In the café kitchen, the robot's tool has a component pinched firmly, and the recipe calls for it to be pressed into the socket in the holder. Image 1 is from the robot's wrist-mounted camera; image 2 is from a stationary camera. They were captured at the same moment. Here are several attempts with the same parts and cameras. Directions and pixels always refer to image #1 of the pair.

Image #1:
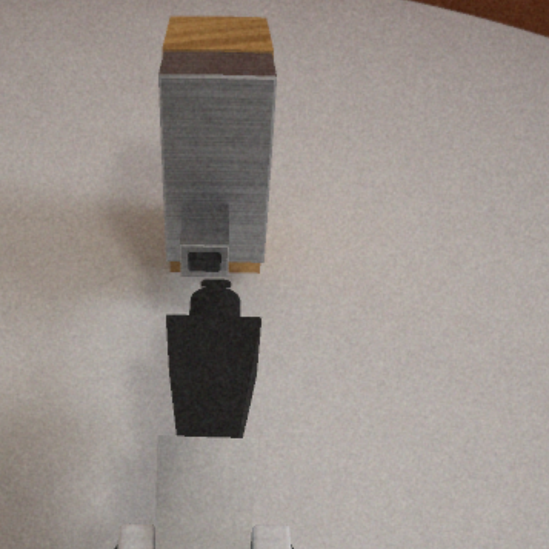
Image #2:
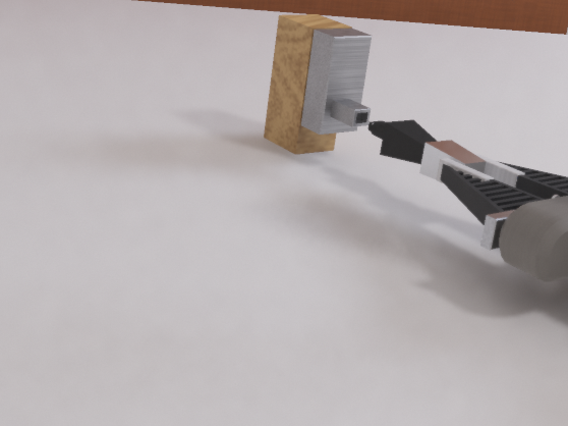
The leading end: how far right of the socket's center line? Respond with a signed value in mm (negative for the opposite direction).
2.9
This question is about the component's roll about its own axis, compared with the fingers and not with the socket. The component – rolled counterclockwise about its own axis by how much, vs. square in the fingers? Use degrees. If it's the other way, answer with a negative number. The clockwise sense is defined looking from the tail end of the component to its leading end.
0.0
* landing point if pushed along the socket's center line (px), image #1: (216, 269)

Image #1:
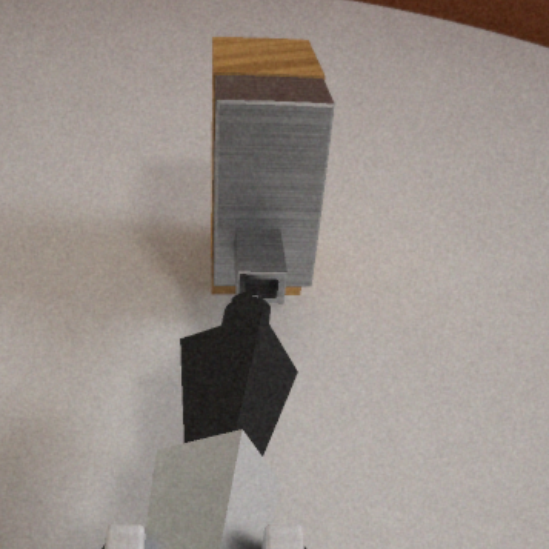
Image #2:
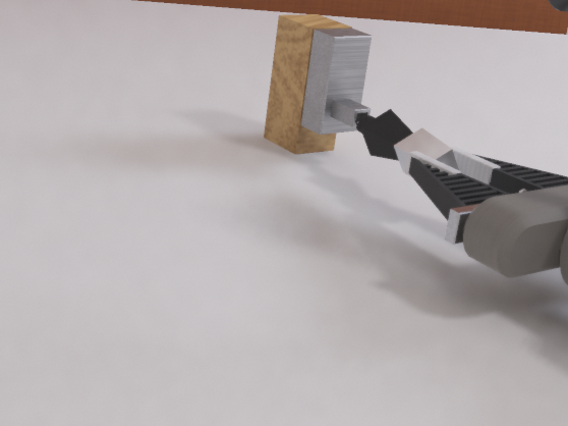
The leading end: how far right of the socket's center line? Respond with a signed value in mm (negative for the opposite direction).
-3.1
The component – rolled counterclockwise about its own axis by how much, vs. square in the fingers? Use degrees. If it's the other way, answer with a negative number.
29.6
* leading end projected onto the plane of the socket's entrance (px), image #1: (249, 291)

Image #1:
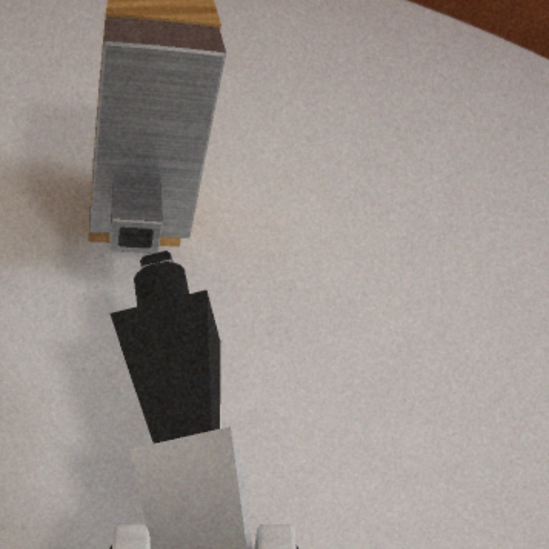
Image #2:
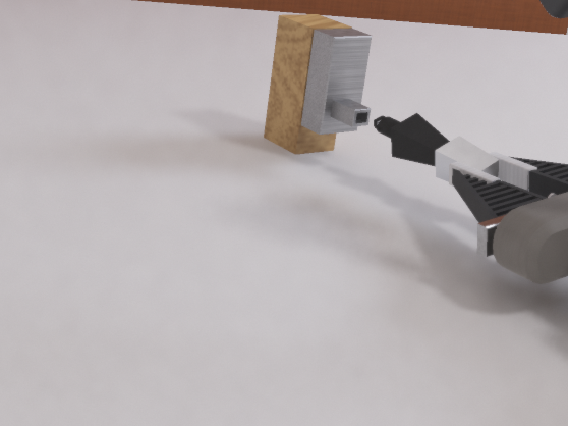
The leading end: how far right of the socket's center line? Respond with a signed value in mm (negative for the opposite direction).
4.7
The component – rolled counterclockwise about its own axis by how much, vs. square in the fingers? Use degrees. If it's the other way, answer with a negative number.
10.0
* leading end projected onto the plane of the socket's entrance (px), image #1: (155, 238)

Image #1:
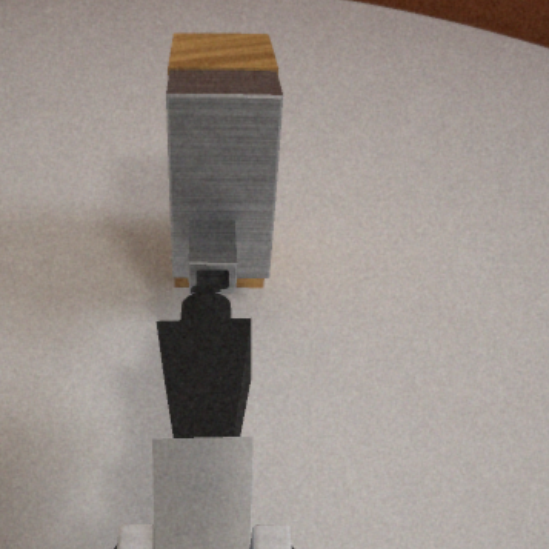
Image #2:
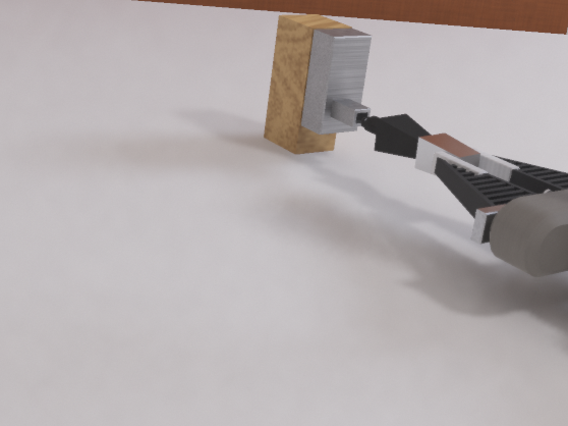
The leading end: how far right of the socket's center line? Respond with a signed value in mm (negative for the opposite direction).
-1.6
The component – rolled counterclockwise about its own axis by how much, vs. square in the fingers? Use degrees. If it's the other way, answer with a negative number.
3.0
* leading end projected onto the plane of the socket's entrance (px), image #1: (206, 279)

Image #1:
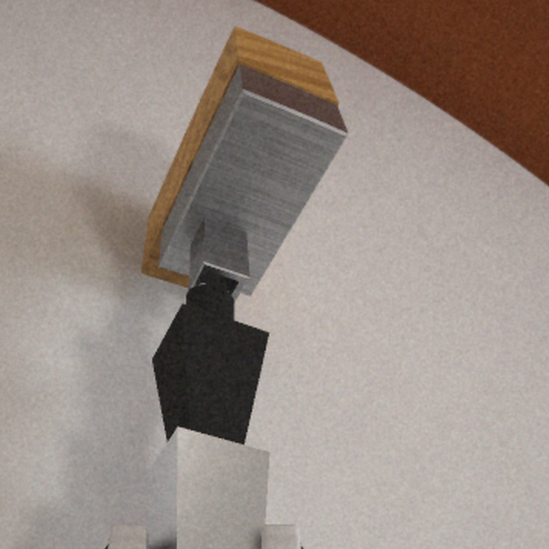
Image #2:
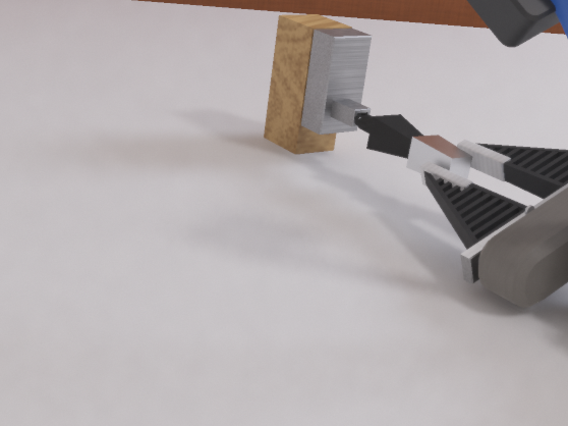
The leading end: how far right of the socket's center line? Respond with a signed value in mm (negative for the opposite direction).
-1.9
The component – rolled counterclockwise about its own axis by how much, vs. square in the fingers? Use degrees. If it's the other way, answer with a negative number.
-23.1
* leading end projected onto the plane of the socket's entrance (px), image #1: (210, 284)
